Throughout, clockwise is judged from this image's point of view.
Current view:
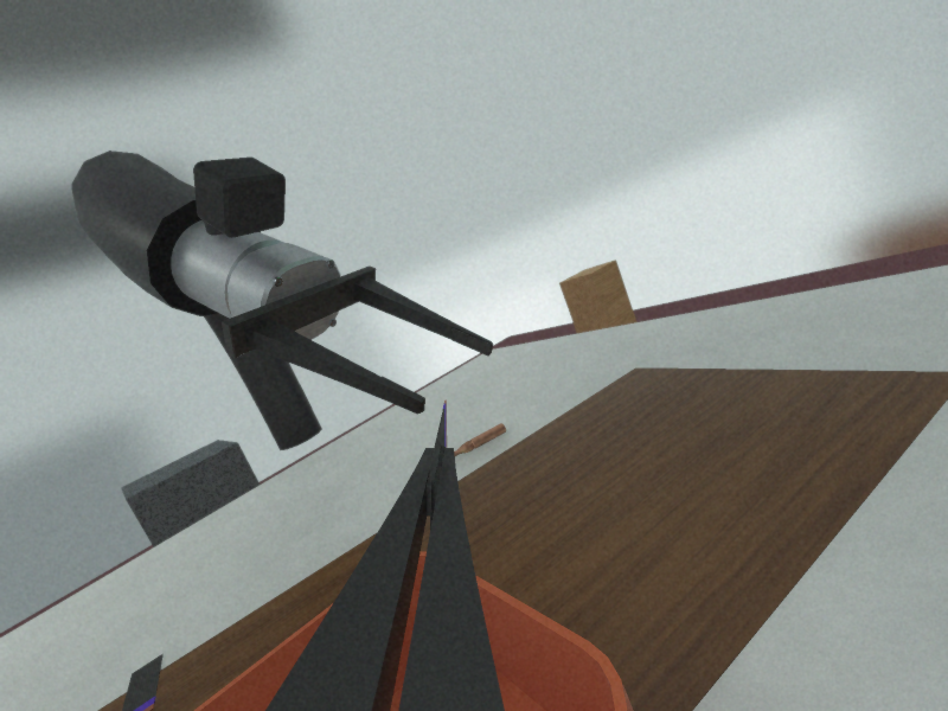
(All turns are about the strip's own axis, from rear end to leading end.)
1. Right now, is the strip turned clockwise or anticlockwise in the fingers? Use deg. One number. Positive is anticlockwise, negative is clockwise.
0
